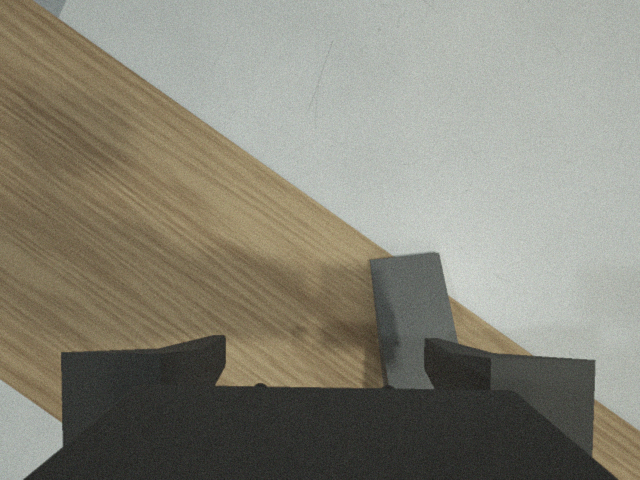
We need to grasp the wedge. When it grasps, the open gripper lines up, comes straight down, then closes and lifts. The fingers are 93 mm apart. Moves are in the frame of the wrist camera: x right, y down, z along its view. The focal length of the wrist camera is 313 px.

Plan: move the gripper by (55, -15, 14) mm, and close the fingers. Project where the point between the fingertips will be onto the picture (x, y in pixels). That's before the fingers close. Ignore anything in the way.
(431, 312)

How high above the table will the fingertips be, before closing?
26 mm

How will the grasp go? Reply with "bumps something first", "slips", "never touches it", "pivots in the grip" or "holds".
never touches it
